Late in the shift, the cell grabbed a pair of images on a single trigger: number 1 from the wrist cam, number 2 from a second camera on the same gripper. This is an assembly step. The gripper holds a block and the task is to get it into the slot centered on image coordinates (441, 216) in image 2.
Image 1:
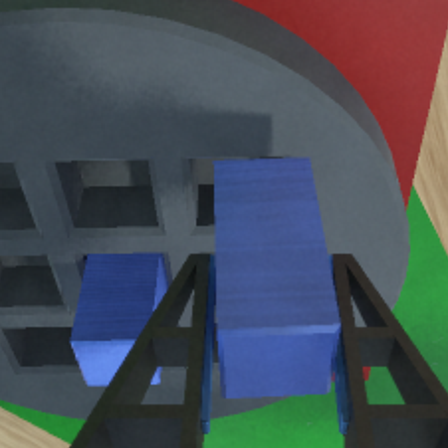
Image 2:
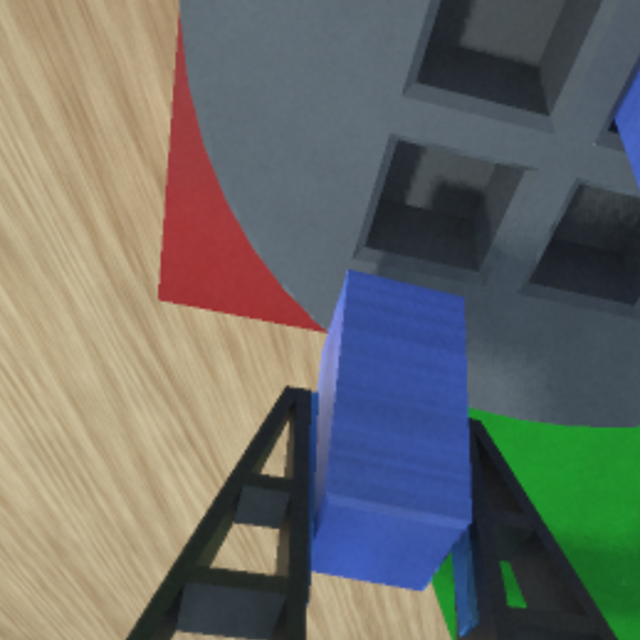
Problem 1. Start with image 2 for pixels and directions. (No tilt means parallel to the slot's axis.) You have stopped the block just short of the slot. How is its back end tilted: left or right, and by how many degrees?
Left, 2.3°

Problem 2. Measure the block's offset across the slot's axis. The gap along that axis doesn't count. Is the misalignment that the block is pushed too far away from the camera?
Yes

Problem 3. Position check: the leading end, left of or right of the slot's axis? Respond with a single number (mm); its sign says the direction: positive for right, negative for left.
-10.1

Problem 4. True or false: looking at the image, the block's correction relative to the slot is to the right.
True

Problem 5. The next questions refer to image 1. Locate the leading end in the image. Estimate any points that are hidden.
(260, 193)

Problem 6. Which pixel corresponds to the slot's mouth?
(237, 197)

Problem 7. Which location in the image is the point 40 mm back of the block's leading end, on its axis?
(274, 331)

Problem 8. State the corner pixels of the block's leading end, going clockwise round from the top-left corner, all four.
(218, 161), (304, 158), (299, 222), (221, 225)

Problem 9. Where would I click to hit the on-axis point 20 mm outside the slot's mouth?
(237, 253)

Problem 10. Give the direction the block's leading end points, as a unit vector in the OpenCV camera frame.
[-0.05, -0.73, 0.68]

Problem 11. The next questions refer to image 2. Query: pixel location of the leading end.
(390, 321)

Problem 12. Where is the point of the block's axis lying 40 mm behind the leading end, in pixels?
(380, 504)

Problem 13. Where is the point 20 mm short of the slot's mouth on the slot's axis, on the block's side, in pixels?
(447, 287)

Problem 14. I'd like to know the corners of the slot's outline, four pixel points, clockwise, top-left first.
(397, 145), (526, 176), (479, 278), (364, 253)

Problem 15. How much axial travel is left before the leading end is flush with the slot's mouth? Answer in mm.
14.7 mm

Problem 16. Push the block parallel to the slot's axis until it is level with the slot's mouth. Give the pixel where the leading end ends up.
(389, 270)

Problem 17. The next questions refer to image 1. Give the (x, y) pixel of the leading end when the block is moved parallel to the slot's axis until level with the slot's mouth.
(259, 153)

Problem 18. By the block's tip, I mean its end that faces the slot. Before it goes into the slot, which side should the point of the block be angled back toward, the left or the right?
It should be angled back toward the right.

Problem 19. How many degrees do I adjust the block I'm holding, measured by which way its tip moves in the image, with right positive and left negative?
1.9°
